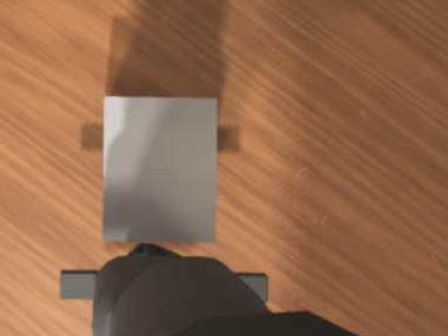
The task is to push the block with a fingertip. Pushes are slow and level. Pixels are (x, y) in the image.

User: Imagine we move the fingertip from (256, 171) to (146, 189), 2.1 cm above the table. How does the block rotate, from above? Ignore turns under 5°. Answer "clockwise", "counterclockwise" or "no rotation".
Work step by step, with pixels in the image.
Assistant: In the image, it goes mostly left.
The center of mass is at (152, 166).
The push's line passes below the center of mass.
Pushing left, below the center of mass, turns it clockwise.
Answer: clockwise
